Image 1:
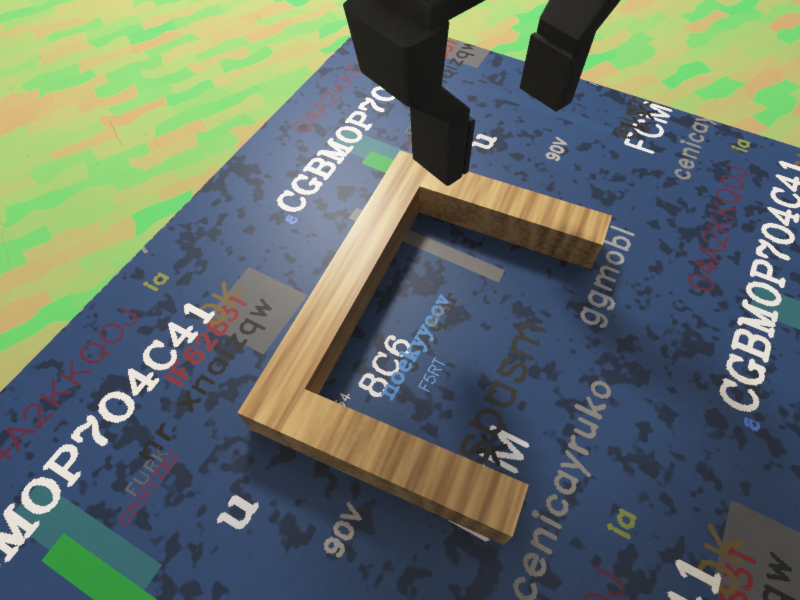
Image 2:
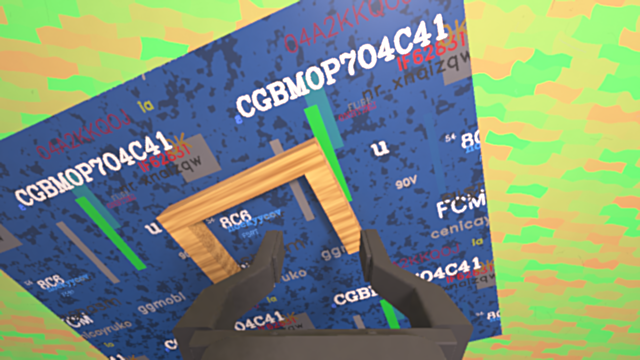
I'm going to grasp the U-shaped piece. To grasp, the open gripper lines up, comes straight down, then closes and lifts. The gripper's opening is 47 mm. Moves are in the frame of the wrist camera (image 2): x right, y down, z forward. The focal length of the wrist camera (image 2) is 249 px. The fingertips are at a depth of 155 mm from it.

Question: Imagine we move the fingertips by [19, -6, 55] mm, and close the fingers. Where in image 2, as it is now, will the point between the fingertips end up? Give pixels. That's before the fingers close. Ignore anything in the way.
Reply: [343, 219]

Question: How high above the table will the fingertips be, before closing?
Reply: 10 mm

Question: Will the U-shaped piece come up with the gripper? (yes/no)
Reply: yes
